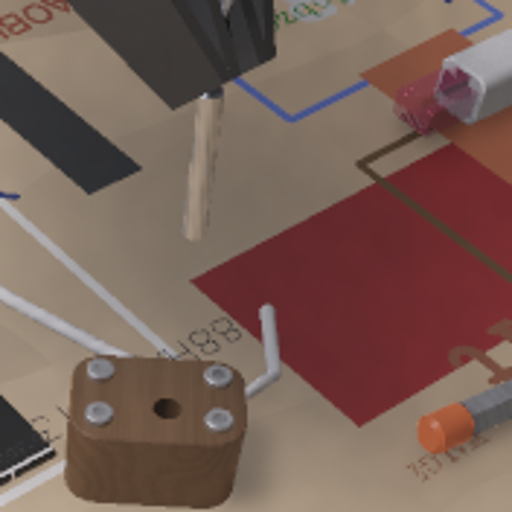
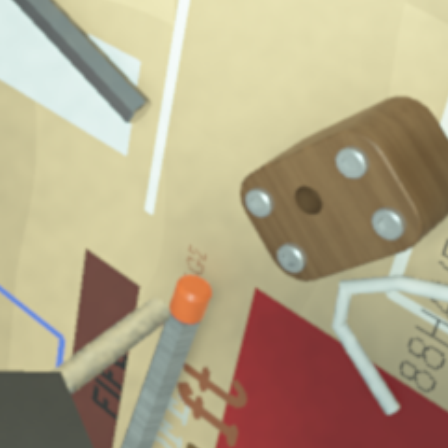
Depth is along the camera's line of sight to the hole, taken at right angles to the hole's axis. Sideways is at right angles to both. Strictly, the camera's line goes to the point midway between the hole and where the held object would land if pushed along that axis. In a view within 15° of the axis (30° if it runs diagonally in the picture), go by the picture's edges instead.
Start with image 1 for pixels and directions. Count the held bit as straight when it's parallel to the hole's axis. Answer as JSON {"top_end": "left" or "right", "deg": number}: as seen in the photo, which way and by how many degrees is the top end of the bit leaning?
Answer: {"top_end": "left", "deg": 2}
